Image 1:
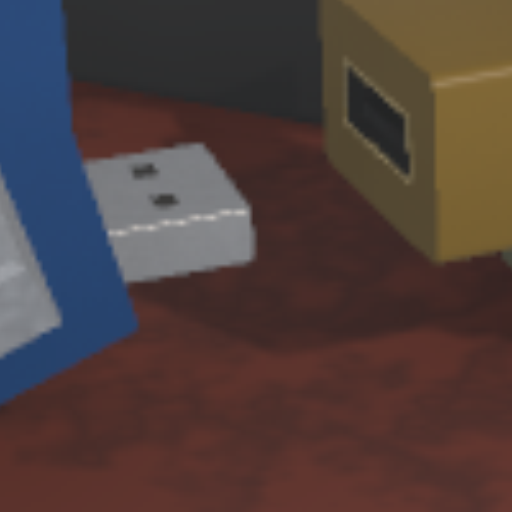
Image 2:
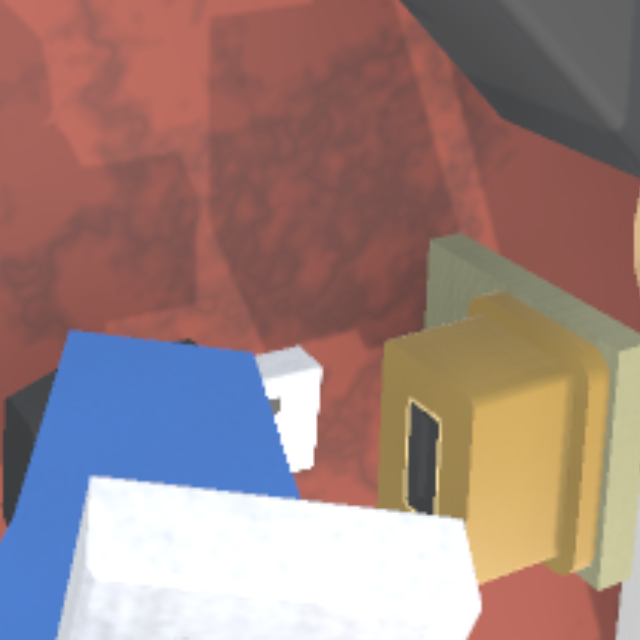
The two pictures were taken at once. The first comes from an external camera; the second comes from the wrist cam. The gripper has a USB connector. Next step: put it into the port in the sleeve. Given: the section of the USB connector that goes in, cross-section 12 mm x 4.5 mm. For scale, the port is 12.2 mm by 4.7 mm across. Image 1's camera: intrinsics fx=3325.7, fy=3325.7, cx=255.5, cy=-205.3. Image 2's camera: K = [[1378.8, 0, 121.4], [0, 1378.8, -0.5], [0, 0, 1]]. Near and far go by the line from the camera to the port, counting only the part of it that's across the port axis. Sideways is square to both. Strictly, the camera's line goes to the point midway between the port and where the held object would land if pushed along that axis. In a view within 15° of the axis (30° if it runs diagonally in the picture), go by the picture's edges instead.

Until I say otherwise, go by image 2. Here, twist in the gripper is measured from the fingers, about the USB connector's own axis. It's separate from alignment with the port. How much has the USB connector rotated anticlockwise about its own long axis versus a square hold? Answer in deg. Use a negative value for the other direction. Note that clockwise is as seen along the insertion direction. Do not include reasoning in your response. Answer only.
17.7
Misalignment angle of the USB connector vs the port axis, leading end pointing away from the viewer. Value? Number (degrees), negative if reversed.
1.3
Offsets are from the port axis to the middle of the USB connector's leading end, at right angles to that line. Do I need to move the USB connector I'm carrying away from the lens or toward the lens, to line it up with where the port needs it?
I need to move it toward the lens.
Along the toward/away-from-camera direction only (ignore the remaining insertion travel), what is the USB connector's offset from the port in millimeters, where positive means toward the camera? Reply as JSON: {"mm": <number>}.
{"mm": -2}
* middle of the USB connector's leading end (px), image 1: [228, 201]
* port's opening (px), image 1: [376, 120]
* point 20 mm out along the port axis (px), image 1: [118, 167]
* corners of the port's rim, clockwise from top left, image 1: [345, 62], [408, 119], [409, 179], [347, 120]
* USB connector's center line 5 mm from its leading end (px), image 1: [164, 211]
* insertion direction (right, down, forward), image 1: [0.94, -0.14, 0.32]
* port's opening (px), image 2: [422, 463]
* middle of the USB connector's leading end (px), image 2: [306, 406]
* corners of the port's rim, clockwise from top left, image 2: [410, 400], [439, 422], [433, 526], [405, 502]
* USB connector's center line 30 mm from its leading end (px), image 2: [42, 472]
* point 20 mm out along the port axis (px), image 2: [257, 515]
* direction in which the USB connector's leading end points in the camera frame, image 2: [0.90, -0.08, 0.43]
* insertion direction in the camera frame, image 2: [0.90, -0.12, 0.42]
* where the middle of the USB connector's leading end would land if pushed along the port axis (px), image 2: [384, 383]
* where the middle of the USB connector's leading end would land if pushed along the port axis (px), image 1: [351, 177]
